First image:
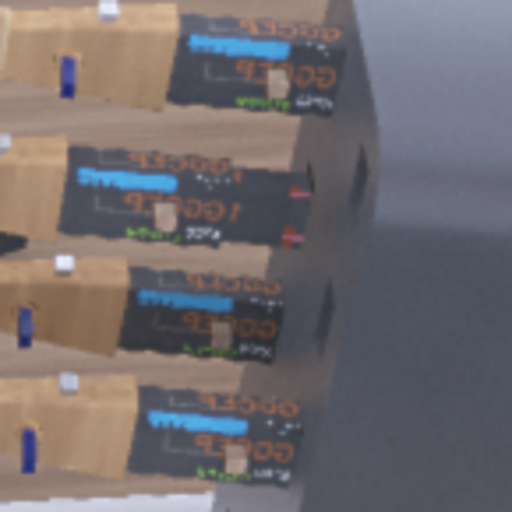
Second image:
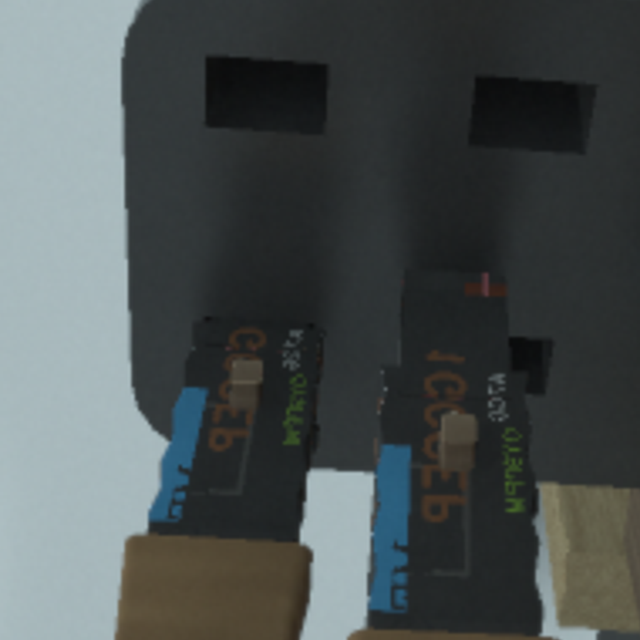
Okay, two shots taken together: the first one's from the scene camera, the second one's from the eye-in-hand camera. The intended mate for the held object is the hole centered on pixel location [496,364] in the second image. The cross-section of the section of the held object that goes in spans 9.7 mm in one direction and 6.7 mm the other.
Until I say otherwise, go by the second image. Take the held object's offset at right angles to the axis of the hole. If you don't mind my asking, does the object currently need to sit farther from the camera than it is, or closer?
farther
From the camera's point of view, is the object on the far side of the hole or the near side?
The near side
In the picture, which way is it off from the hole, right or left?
left
